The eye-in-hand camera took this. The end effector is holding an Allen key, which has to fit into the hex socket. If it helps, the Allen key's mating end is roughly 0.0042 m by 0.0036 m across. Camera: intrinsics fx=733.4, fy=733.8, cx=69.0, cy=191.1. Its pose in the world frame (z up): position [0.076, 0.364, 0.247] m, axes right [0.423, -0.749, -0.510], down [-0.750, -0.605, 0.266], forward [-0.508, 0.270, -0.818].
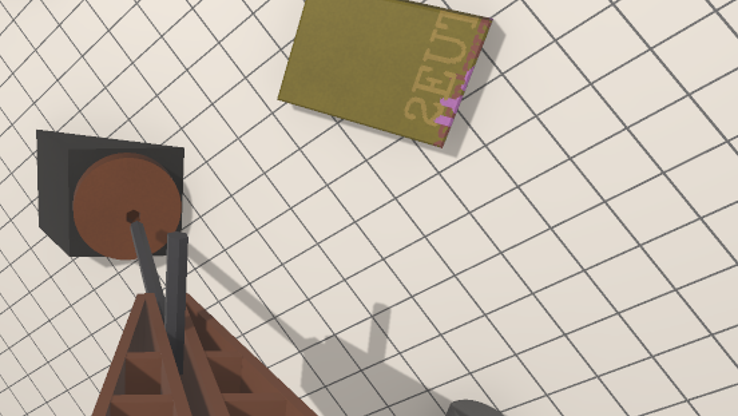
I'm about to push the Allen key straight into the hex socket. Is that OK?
Yes. It's lined up and straight, so slide it straight in.

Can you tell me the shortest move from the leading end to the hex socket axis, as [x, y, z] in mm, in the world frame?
[-0.2, 0.1, 0.1]

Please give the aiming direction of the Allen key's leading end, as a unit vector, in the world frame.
[-0.26, 0.45, -0.86]

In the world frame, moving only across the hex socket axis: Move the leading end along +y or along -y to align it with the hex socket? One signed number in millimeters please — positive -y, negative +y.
0

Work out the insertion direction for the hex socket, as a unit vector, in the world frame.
[-0.26, 0.45, -0.86]

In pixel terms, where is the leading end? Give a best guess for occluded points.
(136, 226)

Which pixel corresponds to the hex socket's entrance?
(133, 217)

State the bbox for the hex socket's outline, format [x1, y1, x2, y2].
[126, 210, 140, 224]

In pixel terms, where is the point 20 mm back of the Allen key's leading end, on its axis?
(143, 252)

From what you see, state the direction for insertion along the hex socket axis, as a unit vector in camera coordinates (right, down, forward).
[-0.01, -0.30, 0.95]

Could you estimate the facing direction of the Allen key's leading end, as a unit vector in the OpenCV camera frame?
[-0.01, -0.30, 0.95]

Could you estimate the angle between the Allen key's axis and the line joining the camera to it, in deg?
21

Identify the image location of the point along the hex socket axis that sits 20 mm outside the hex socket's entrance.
(139, 241)

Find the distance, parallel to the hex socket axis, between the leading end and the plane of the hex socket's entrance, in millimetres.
9 mm

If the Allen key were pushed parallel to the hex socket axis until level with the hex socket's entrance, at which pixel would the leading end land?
(134, 217)
